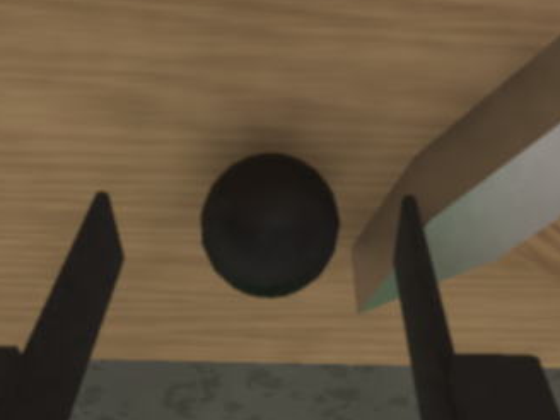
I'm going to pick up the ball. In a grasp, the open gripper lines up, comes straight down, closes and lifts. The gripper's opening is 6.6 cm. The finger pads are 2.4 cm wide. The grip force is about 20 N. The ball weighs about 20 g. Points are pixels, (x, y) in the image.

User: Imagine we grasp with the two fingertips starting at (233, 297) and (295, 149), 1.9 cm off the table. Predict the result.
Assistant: It's held firmly, and lifts cleanly.
